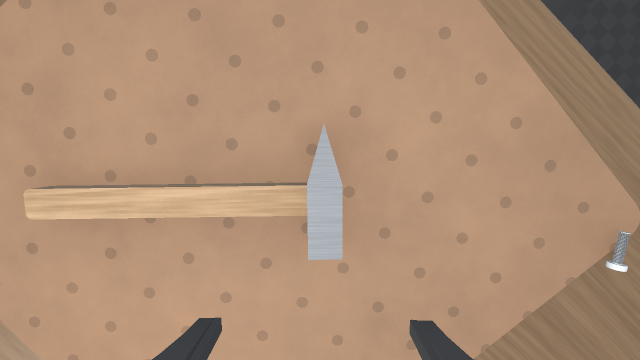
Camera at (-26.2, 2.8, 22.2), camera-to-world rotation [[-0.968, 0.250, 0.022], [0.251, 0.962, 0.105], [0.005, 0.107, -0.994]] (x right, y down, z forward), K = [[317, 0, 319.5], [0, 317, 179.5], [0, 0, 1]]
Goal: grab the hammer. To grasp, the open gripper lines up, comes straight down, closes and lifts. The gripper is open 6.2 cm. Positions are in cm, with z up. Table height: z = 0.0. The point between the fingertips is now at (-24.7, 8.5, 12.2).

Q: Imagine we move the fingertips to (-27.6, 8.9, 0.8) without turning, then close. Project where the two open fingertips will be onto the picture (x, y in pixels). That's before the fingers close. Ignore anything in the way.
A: (314, 226) and (404, 227)

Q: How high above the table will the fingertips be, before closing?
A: 0.8 cm

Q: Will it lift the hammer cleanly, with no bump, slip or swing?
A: No

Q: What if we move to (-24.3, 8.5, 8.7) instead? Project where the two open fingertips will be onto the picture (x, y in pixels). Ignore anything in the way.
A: (239, 281) and (379, 283)

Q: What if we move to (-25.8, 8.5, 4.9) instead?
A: (281, 246) and (392, 247)

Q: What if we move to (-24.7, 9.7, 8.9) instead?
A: (253, 306) and (393, 308)

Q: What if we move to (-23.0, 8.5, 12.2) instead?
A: (172, 336) and (359, 338)

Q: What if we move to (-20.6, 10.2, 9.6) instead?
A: (159, 350) and (306, 351)
